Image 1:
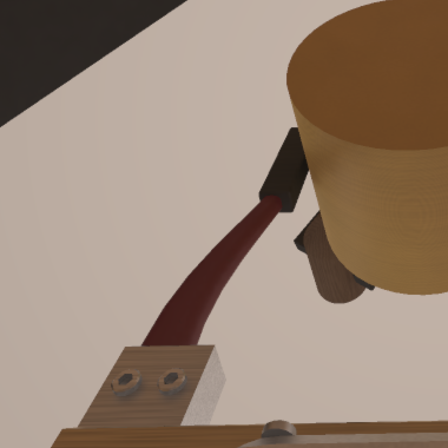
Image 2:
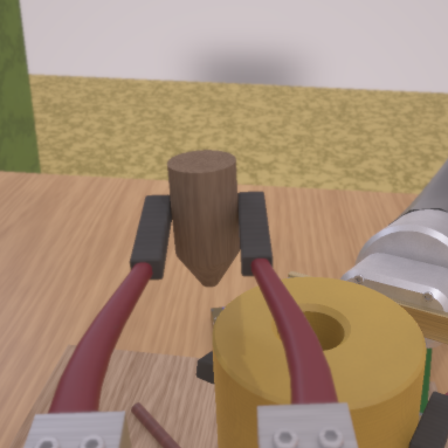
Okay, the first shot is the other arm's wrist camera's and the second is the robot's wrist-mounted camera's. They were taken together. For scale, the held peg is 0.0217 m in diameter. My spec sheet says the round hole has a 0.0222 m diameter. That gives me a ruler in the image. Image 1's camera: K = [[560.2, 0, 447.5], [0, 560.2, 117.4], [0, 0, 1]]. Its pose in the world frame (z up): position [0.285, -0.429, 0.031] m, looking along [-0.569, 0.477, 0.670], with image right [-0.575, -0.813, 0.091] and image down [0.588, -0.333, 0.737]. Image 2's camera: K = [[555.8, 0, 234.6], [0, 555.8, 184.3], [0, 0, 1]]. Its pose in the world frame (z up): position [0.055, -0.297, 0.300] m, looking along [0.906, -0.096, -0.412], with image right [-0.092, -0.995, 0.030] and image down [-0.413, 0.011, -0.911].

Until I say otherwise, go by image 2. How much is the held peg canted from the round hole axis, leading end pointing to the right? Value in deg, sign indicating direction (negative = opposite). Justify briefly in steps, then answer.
Leading end at (210, 282)
30 mm back along its center line: (204, 202)
If it were straight, that would be at (205, 202)
The difference has a component of 1.2 px to the left
At about 3.09 px/mm, that's 1.2 / 3.09 = 0.4 mm
Its rear end leans asin(0.4 / 30) = 1° that way, so its leading end points to the right
Final answer: 1
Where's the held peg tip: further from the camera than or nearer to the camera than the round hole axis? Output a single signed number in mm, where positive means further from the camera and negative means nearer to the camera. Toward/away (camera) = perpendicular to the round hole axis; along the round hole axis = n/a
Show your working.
Image 2: leading end at (210, 282), round hole at (310, 325)
Image 1: leading end at (327, 214), round hole at (417, 210)
Let g be the gap along the axis, d the offset away from image 2's camera, and s the offset to the right in image 2
s ≈ -33.5 mm
In image 2 it looks 12.3 mm out along the axis: 0.81 g + 0.58 d + 0.06 s = 12.3
In image 1 it looks -33.2 mm across the axis (right is positive): -0.56 d + 0.83 s = -33.2
Solving: g = 10.8 mm, d = 9.6 mm
Final answer: 9.6
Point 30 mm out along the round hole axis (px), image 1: (421, 260)
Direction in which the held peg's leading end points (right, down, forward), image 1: [0.00, -0.74, -0.67]
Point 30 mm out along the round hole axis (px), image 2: (312, 245)
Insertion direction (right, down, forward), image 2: [0.03, 0.93, 0.37]
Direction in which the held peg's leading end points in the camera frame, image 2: [0.04, 0.93, 0.37]
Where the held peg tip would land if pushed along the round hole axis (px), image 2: (211, 309)
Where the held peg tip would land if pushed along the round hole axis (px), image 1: (322, 194)
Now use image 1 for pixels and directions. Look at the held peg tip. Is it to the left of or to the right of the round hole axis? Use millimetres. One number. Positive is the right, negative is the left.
-31.5
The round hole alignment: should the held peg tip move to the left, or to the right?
Right
